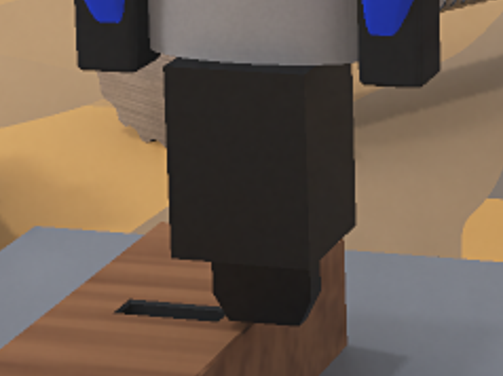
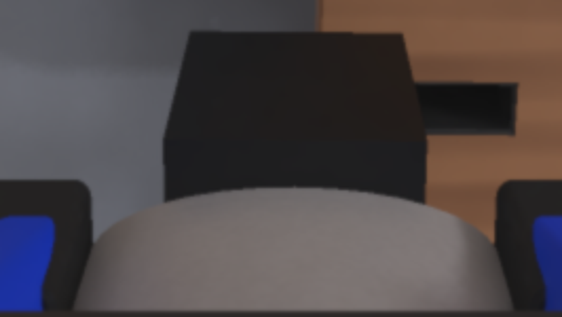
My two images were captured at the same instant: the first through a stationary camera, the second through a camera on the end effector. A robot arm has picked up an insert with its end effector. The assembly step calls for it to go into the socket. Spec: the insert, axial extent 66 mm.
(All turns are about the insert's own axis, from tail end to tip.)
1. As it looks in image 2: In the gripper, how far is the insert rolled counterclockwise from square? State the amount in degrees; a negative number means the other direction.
0
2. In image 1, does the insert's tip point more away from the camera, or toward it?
away
